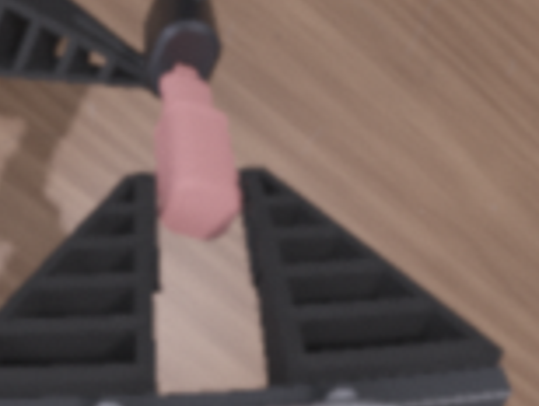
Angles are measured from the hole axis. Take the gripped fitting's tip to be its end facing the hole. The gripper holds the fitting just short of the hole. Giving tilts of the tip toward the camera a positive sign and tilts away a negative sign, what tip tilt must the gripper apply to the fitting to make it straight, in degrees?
-4°
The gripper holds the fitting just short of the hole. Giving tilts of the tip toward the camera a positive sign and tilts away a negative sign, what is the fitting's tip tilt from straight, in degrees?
+4°
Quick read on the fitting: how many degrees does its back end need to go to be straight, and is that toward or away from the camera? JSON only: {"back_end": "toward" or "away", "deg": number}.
{"back_end": "toward", "deg": 4}
